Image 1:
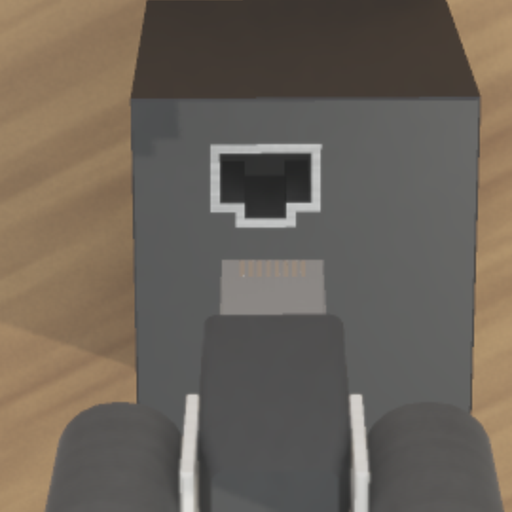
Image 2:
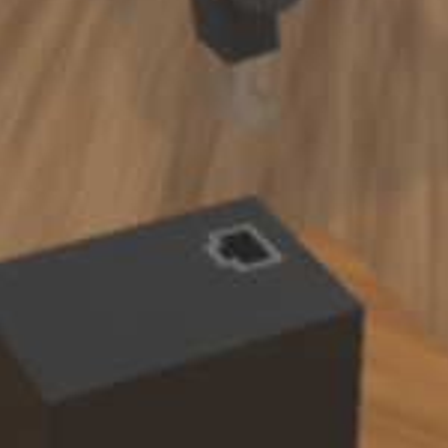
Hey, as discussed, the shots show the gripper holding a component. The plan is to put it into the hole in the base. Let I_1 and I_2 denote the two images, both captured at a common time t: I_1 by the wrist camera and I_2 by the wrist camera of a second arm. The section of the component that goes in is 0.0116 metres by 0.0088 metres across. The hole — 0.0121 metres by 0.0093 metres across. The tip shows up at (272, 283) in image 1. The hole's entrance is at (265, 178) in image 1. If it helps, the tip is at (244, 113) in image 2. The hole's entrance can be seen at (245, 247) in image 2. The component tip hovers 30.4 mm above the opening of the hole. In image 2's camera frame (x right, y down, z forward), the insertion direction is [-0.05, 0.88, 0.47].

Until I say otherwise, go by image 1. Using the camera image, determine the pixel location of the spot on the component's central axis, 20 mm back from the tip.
(273, 383)

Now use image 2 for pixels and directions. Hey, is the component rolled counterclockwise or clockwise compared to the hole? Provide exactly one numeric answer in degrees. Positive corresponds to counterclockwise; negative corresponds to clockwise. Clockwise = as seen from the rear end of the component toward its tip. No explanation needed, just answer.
0

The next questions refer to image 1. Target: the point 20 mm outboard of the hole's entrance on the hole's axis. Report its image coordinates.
(267, 241)

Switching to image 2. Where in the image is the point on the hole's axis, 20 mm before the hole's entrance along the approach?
(246, 159)

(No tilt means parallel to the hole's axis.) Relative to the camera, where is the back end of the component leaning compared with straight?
Toward the camera

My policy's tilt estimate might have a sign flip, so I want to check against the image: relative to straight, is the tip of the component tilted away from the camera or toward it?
The tip is tilted away from the camera.

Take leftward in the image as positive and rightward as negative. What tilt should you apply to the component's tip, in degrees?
5°

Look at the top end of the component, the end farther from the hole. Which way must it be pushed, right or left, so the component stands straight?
Right

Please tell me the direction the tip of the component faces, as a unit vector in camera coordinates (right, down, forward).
[0.04, 0.86, 0.51]

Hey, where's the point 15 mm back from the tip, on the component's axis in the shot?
(237, 42)

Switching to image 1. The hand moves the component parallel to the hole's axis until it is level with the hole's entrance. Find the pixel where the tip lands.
(268, 182)

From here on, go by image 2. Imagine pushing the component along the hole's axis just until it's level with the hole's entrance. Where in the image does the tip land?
(242, 249)

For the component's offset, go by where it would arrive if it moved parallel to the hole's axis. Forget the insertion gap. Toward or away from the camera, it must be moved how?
Away from the camera

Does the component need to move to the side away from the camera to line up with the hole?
Yes

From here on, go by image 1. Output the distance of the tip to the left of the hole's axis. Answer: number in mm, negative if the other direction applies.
0

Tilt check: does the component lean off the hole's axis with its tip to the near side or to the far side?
near side
